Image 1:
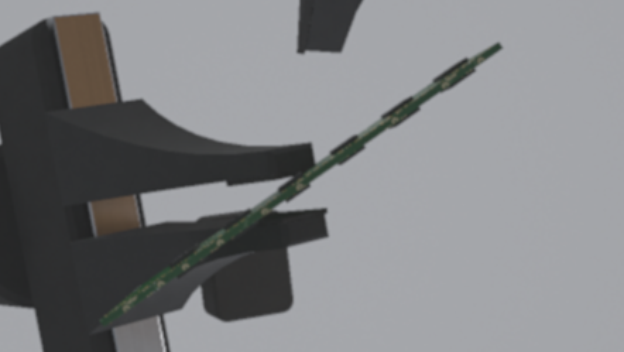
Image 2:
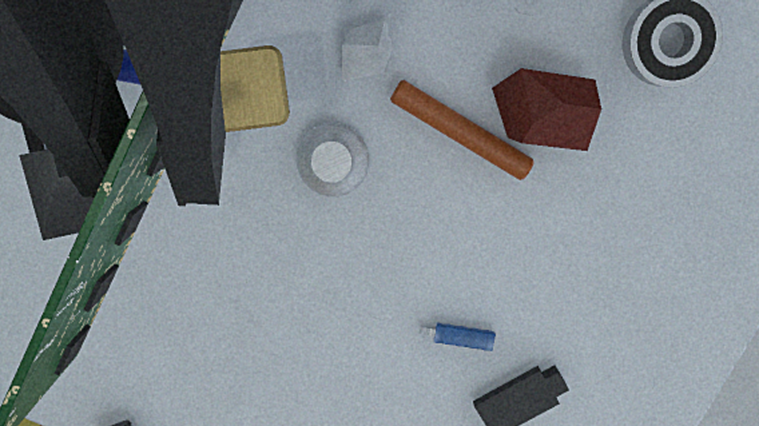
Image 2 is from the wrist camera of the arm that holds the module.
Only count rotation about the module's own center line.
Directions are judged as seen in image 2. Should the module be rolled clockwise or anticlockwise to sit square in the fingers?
Anticlockwise

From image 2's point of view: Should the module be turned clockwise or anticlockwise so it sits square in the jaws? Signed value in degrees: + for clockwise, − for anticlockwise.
-24
